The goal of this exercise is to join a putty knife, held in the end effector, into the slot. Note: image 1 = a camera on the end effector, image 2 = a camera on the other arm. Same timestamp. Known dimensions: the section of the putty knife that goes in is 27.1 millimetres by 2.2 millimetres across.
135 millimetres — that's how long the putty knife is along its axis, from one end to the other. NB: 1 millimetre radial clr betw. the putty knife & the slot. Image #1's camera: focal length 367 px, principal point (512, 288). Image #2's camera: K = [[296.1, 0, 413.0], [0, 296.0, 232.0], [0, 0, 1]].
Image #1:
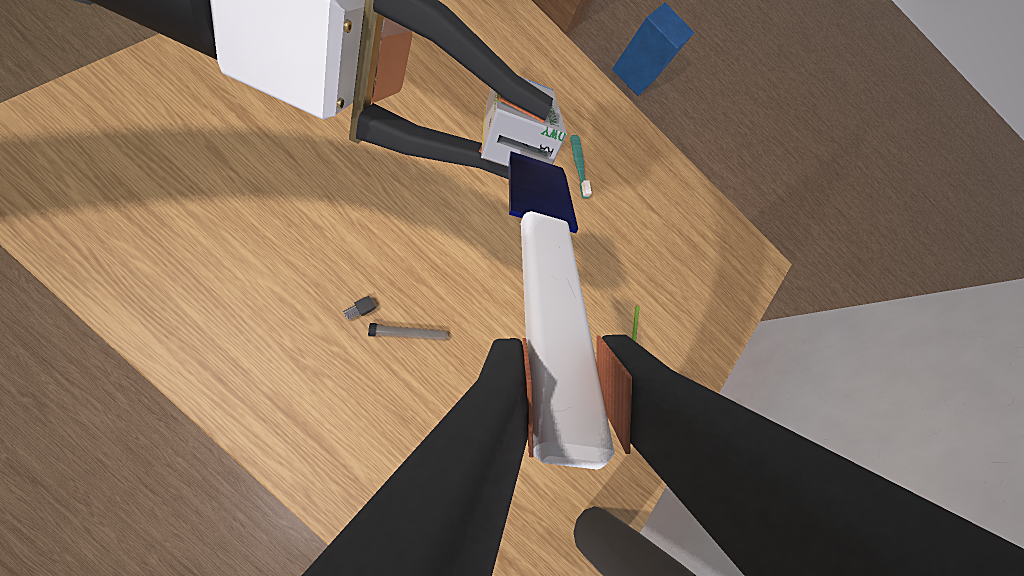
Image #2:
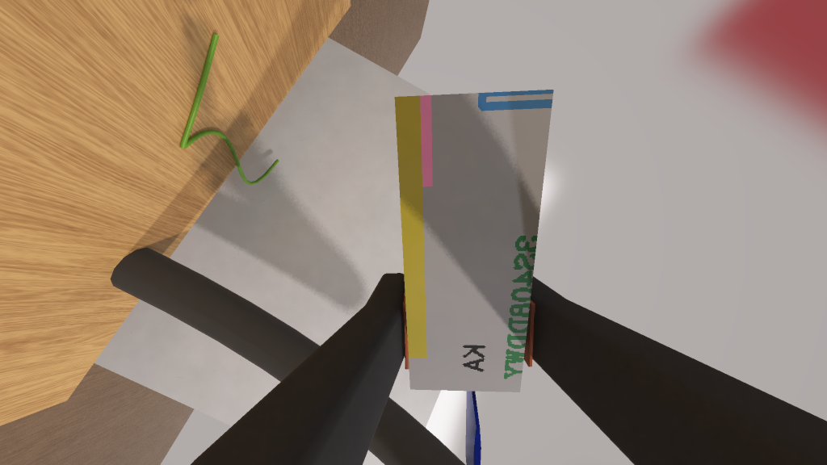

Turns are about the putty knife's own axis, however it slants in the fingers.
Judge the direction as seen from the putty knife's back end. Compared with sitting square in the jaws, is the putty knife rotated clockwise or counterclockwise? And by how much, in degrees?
Clockwise, 20 degrees
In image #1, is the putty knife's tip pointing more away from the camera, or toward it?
Away
